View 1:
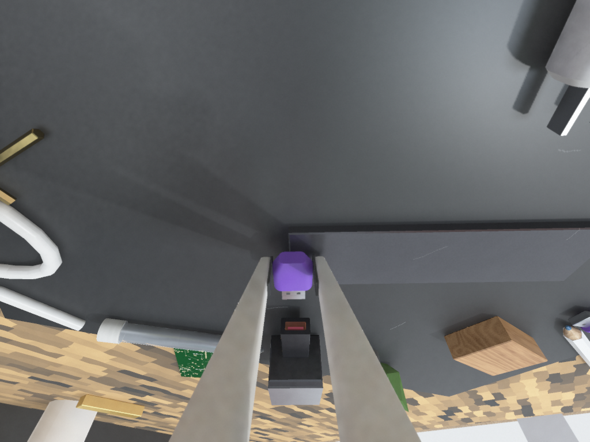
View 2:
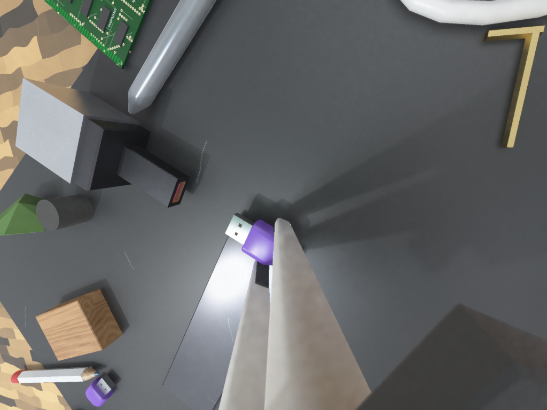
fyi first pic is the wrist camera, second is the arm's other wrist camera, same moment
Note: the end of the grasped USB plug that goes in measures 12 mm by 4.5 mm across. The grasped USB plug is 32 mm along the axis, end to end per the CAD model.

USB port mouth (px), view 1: (295, 325)
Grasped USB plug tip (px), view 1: (293, 295)
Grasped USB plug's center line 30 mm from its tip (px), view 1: (292, 259)
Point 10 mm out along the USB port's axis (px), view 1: (295, 317)
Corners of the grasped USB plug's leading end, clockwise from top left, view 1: (282, 292), (304, 291), (305, 299), (282, 299)
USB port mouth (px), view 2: (178, 192)
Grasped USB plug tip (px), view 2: (231, 222)
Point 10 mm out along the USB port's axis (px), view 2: (193, 201)
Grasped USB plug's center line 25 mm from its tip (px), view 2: (272, 248)
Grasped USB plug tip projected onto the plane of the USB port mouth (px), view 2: (179, 190)
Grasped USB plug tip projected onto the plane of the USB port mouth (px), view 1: (293, 325)
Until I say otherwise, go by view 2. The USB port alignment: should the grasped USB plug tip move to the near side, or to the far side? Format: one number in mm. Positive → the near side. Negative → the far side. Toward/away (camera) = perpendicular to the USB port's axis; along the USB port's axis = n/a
-0.5
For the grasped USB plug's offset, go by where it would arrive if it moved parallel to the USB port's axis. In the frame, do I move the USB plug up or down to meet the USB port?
down
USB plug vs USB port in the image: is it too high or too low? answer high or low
high
